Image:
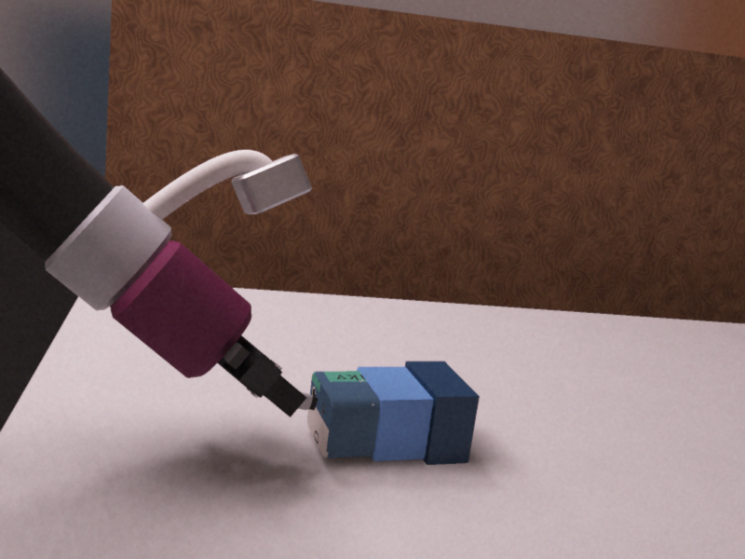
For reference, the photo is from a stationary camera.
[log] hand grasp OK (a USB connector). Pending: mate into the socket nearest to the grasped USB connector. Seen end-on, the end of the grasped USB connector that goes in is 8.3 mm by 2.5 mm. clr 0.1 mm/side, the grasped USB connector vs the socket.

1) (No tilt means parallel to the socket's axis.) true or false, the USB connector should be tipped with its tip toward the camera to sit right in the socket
true
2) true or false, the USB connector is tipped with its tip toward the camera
false
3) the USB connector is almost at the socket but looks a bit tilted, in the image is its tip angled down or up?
its tip is angled down.
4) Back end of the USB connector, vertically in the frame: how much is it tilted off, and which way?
10.9°, up
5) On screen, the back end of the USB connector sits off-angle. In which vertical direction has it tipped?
Up
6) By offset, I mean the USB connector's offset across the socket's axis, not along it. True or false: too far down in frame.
False
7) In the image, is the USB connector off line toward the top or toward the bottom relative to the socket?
Toward the top
